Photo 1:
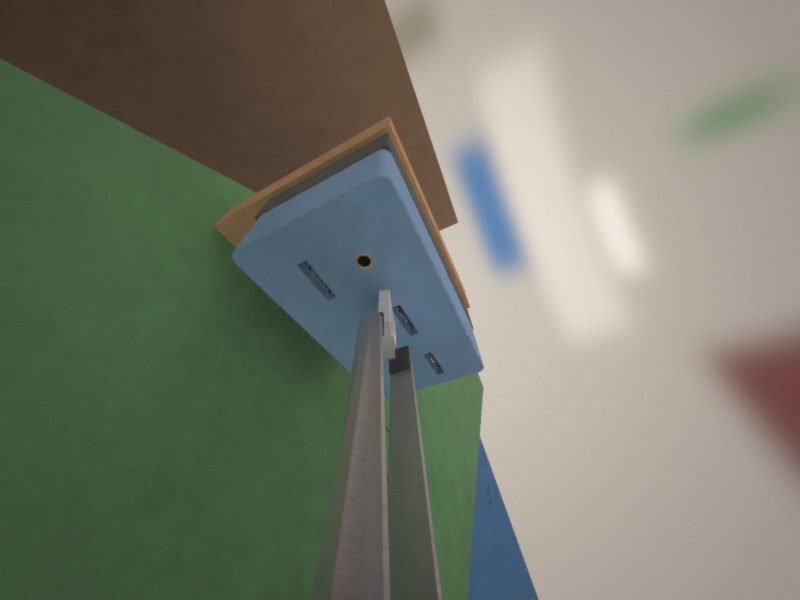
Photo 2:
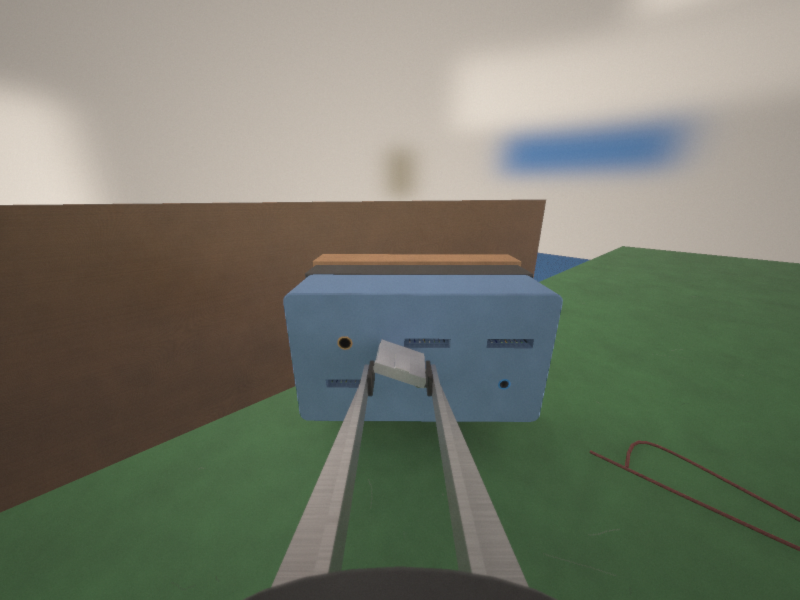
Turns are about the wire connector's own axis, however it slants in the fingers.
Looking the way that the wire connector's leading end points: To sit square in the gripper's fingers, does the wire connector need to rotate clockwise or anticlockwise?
Anticlockwise
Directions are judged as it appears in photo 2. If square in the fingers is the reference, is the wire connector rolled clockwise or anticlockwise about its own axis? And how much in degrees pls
Clockwise, 20°
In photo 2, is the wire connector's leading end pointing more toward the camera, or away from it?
Away
